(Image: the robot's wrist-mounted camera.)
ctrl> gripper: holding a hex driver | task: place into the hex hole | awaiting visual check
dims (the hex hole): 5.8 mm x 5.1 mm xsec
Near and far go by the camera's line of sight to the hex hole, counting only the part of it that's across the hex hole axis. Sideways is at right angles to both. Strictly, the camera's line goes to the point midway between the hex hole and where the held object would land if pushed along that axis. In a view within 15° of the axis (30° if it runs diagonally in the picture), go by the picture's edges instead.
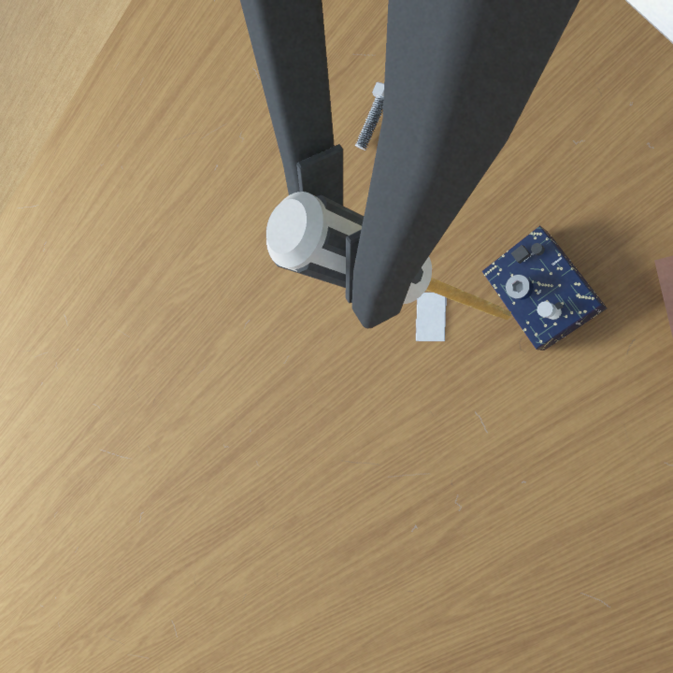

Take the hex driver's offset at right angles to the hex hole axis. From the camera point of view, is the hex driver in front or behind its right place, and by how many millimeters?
In front, 5.7 mm

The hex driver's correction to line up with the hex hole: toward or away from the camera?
Away

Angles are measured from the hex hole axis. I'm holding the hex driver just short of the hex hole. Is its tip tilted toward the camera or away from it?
Toward the camera.

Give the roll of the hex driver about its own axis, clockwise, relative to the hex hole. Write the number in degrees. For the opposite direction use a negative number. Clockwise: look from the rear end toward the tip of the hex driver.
-1

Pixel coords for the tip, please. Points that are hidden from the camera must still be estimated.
(507, 315)

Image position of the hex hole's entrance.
(517, 286)

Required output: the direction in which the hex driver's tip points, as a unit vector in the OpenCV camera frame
[0.63, 0.13, 0.77]

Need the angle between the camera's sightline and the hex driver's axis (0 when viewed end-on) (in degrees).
25°

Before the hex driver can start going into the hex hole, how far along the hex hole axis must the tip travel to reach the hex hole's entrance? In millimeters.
15.4 mm

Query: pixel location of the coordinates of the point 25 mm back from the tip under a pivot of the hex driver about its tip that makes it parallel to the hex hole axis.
(487, 309)

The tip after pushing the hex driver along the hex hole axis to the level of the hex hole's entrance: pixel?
(517, 317)

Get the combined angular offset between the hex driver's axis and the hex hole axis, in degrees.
6°
